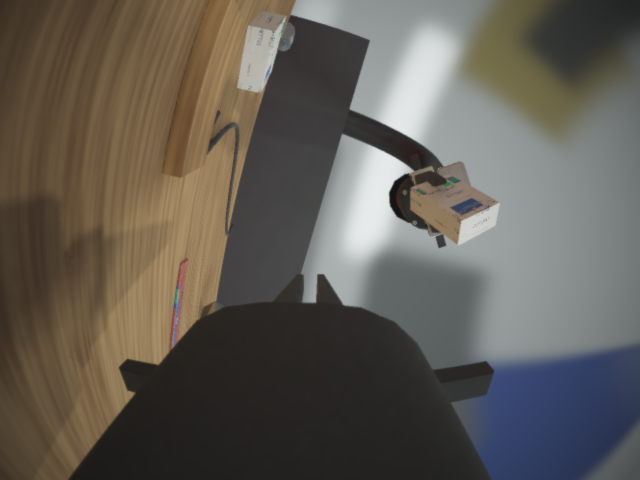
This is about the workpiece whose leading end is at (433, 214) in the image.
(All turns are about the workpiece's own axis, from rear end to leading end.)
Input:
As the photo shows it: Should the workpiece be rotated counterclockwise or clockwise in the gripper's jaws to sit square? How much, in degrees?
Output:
counterclockwise, 32 degrees

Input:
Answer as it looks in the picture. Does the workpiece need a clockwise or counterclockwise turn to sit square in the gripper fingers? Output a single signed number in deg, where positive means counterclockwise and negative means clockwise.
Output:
32

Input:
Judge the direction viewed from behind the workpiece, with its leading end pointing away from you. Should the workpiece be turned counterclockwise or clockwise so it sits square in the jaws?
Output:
clockwise

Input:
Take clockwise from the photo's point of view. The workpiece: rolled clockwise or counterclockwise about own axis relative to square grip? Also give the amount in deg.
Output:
clockwise, 32 degrees
